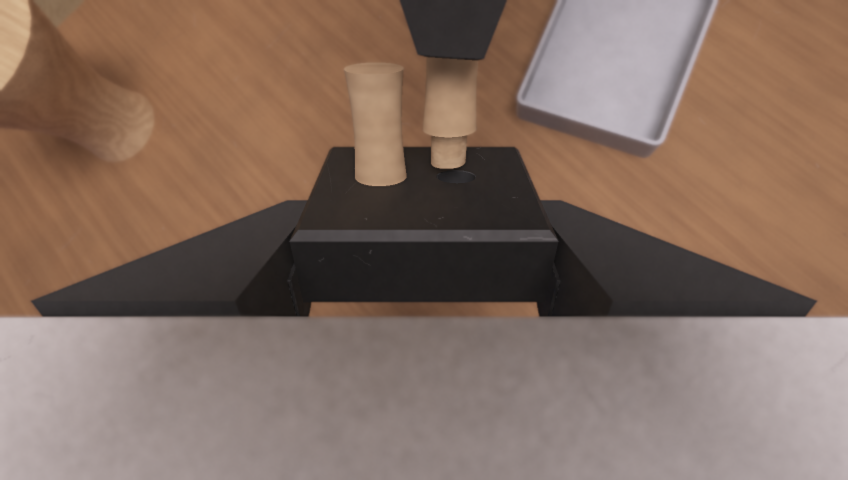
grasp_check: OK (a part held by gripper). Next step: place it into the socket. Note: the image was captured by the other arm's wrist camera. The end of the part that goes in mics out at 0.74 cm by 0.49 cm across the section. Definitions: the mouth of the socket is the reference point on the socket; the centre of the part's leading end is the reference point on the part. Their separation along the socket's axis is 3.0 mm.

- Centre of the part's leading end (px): (448, 163)
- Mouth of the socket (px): (456, 176)
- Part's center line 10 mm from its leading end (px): (450, 116)
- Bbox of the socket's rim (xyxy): [437, 170, 475, 182]
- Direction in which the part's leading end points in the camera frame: [0.00, 0.81, 0.58]
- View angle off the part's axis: 64 deg
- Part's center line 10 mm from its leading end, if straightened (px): (449, 116)
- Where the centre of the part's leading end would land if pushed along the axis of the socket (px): (447, 176)
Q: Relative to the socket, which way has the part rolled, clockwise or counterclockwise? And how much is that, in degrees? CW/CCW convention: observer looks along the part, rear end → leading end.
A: 12 deg counterclockwise
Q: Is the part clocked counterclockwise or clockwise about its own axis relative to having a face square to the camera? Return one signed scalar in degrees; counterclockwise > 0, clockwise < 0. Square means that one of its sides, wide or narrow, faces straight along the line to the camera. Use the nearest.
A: +15
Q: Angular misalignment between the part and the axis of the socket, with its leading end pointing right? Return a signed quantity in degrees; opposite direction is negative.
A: 0
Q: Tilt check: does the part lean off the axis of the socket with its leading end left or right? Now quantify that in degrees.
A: 0 deg
